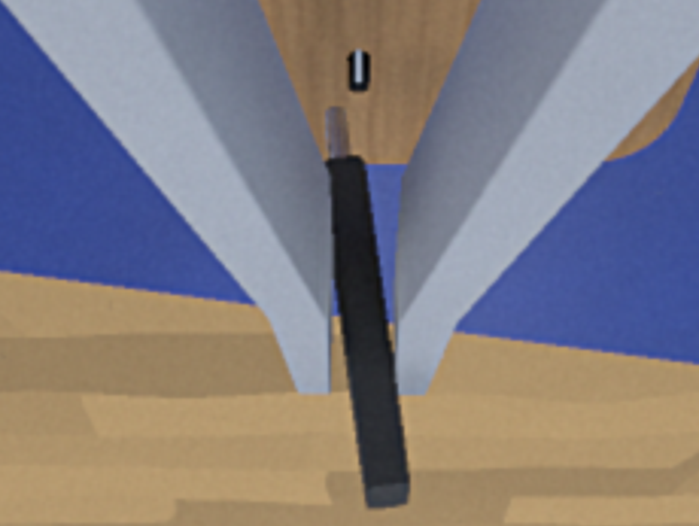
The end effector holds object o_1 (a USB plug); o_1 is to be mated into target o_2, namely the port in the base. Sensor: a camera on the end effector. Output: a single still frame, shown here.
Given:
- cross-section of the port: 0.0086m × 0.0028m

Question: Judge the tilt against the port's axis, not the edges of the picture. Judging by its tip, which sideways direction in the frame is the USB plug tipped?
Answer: Left
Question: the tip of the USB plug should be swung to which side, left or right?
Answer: right
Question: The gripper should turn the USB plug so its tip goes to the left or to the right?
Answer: So the tip goes to the right.
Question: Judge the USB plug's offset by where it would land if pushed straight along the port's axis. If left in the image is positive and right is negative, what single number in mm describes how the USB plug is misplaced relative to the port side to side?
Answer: +3 mm
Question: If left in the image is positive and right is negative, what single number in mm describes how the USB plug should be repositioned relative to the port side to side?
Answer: -3 mm
